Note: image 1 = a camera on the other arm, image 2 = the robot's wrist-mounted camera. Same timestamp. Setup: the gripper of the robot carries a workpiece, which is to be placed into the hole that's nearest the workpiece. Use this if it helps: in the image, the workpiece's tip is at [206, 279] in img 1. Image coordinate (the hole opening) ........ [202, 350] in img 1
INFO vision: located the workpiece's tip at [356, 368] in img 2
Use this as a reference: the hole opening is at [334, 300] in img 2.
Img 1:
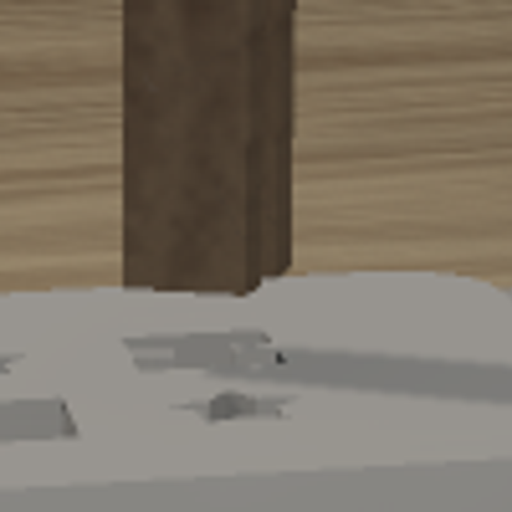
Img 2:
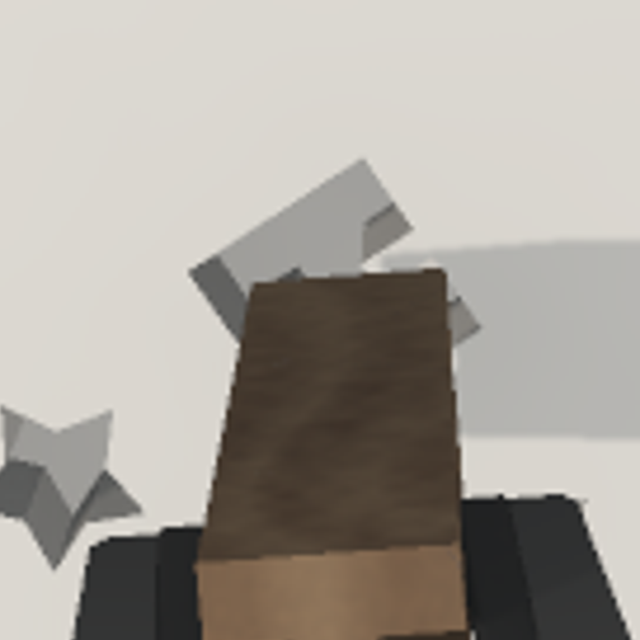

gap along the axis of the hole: 6 mm

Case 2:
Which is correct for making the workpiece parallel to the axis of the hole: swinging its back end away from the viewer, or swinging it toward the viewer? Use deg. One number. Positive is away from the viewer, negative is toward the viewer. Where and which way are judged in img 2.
+1
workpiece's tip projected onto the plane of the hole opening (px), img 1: [206, 357]
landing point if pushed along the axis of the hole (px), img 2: [359, 335]
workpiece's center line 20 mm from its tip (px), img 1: [209, 29]
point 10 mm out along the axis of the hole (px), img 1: [201, 229]

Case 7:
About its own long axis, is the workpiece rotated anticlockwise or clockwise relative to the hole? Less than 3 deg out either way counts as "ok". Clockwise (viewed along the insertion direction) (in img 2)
clockwise
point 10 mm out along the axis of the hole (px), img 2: [329, 351]

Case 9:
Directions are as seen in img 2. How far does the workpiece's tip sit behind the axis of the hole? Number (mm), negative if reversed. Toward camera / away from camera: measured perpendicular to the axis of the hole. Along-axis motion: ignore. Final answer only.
+2
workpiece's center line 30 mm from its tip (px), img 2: [345, 554]
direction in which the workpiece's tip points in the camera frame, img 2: [0.03, -0.16, 0.99]

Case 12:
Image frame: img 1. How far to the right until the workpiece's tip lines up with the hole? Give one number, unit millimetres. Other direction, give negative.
0

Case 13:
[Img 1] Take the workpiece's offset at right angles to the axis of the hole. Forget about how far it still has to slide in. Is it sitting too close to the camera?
Yes
